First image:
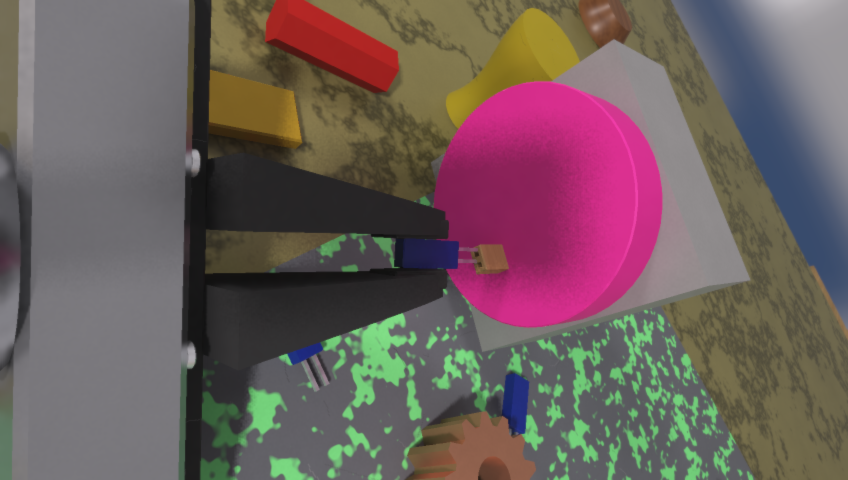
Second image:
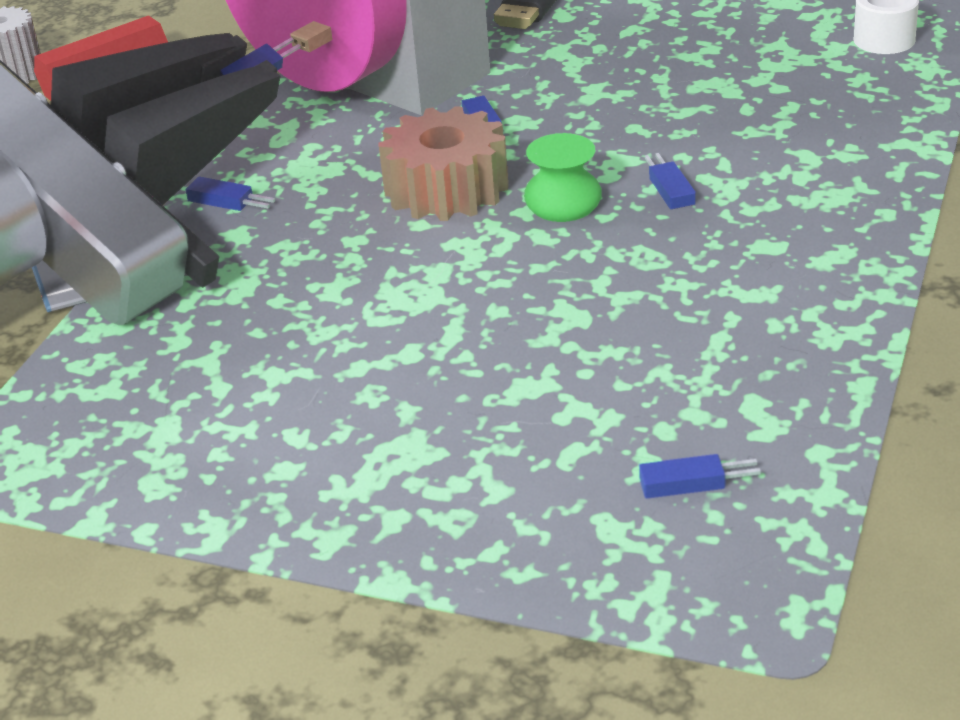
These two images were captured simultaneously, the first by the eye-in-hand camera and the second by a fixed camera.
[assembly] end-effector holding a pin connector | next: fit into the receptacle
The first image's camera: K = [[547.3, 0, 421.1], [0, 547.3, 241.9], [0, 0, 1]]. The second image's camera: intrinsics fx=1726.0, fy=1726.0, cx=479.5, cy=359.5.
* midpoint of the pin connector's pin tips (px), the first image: (476, 255)
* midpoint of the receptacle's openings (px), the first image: (477, 259)
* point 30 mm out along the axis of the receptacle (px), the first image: (403, 261)
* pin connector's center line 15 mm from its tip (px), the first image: (438, 254)
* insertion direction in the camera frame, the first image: [0.72, 0.01, 0.69]
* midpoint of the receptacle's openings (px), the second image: (299, 43)
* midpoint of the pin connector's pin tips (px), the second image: (295, 42)
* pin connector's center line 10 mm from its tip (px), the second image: (272, 56)
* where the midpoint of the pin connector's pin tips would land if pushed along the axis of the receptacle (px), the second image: (296, 42)
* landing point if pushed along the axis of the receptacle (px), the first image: (476, 255)
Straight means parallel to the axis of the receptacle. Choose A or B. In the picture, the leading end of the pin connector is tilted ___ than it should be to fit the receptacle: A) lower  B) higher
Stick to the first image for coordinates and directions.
A
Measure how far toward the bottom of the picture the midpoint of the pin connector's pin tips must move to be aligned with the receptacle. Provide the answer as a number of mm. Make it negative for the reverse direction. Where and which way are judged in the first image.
1.2
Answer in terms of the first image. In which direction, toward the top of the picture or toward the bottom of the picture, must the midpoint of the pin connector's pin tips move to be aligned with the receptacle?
down
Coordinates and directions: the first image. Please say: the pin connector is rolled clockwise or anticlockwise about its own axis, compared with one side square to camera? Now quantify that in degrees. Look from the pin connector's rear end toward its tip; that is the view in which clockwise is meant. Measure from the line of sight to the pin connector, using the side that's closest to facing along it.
clockwise, 2°
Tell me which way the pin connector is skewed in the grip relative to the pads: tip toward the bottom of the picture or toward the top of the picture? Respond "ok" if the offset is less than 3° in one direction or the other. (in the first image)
ok
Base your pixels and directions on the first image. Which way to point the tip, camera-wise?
Away from the camera.
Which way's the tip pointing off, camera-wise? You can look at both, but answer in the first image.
Toward the camera.
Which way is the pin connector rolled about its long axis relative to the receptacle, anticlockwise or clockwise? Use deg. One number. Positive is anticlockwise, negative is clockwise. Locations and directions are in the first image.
-23
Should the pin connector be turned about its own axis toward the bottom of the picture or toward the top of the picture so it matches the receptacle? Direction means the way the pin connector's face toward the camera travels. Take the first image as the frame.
up
